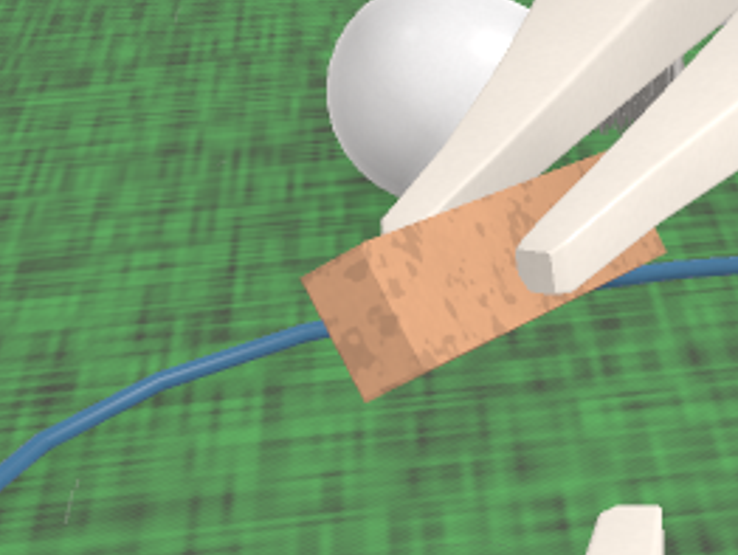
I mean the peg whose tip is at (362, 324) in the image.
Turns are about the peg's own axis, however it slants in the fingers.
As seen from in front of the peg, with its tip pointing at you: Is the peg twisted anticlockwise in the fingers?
Yes

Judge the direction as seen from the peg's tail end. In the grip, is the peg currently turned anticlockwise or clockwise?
Clockwise

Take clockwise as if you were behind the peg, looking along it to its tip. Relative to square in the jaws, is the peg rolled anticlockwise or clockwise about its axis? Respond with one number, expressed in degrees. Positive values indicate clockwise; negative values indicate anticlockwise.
31

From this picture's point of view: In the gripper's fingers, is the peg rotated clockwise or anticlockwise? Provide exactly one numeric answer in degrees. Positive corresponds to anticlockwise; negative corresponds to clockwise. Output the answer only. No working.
31
